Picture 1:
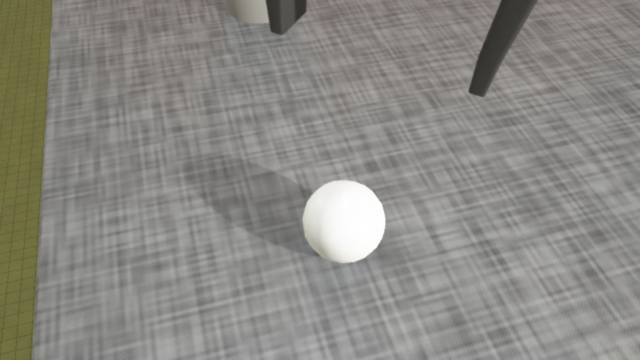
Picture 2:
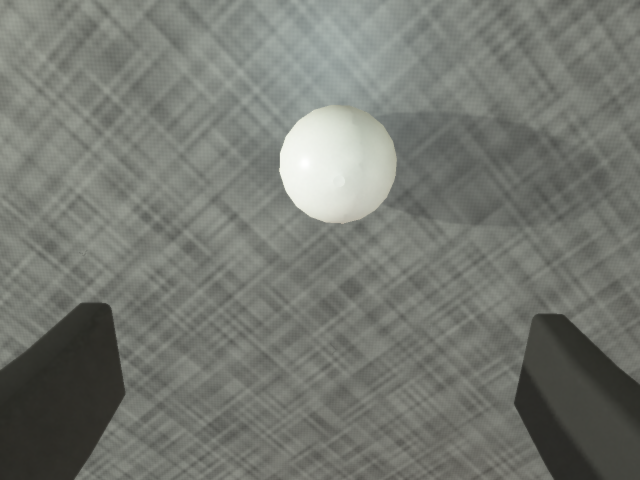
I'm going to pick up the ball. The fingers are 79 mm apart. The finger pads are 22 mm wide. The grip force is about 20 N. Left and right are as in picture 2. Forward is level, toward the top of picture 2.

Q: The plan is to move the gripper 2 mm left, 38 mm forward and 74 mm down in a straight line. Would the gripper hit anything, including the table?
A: No
